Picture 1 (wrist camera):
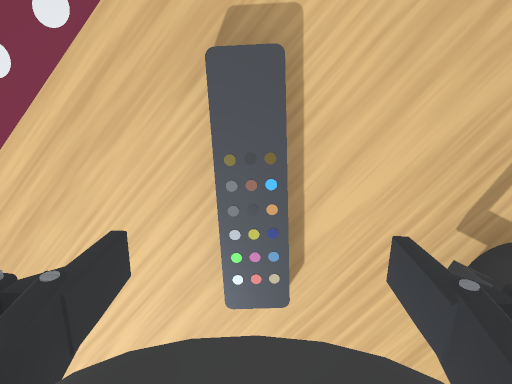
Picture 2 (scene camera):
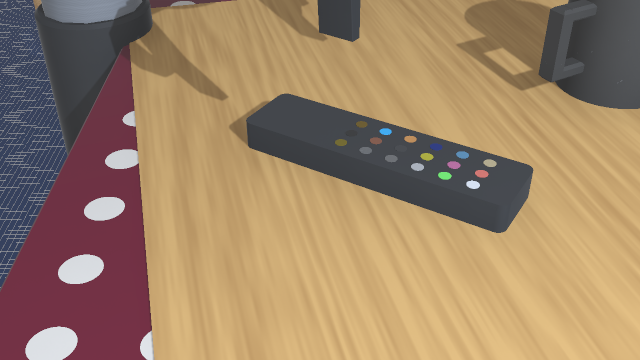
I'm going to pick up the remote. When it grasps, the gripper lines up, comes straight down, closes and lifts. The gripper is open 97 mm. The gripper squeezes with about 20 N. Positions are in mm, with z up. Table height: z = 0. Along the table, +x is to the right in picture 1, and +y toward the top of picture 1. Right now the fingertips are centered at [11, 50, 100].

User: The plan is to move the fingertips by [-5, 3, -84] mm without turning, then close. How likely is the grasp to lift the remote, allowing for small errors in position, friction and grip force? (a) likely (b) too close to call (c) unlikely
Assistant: b

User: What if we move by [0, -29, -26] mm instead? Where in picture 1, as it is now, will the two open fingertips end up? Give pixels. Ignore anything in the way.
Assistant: [156, 285] and [361, 289]

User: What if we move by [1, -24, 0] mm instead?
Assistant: [138, 309] and [385, 315]

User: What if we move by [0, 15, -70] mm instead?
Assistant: [173, 172] and [346, 175]

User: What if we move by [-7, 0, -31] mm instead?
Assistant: [139, 223] and [349, 227]

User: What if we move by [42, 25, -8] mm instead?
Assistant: [242, 183] and [503, 188]

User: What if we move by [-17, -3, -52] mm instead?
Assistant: [135, 212] and [319, 216]

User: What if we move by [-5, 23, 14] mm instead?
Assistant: [86, 208] and [397, 214]

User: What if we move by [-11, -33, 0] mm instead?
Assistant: [110, 327] and [352, 333]
